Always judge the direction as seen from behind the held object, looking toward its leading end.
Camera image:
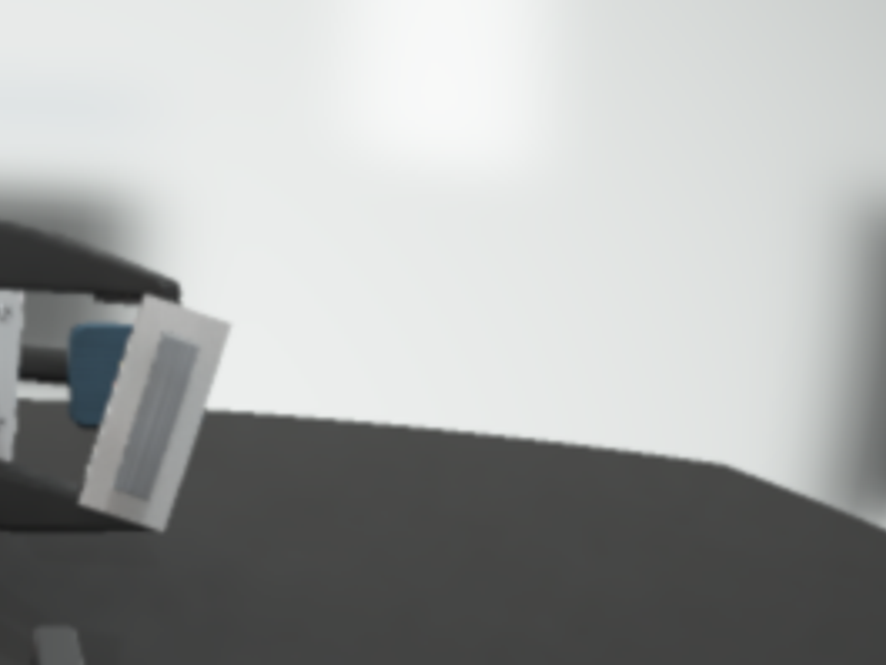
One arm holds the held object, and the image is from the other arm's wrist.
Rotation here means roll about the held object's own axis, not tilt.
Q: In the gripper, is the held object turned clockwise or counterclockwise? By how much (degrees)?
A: 13° counterclockwise
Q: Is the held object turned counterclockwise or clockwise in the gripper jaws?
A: counterclockwise
